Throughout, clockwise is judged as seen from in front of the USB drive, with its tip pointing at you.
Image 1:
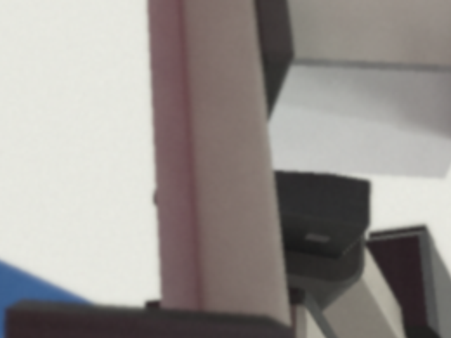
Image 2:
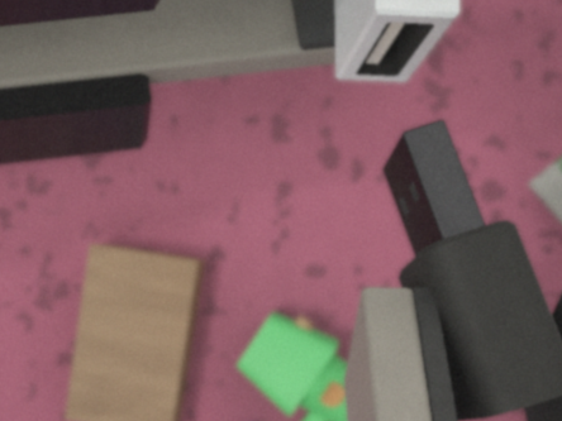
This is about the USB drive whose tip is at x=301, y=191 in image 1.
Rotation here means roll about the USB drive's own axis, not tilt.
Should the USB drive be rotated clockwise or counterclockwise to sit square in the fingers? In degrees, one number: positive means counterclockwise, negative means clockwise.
0
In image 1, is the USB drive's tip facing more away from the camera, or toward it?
toward
